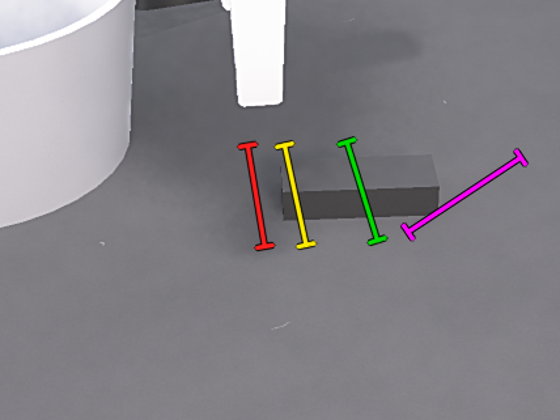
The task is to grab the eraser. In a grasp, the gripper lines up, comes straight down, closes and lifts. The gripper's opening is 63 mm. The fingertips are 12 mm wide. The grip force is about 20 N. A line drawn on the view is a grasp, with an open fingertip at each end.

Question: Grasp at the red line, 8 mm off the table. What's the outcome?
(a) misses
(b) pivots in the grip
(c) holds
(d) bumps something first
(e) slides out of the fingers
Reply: a
